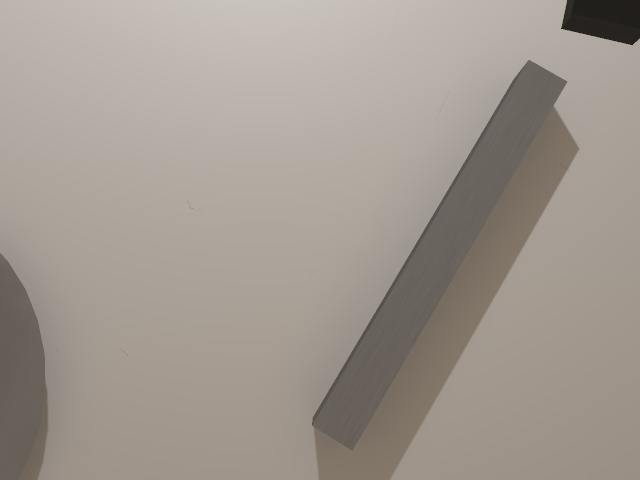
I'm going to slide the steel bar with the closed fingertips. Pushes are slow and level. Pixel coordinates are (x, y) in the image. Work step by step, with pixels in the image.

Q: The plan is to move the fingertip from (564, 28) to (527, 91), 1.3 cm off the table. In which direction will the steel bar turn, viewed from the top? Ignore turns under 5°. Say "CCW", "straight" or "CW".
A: Center of mass: (439, 251)
Looking along the push, its line passes 0.3 cm right of the center of mass.
That leaves almost no lever to turn it.
Answer: straight
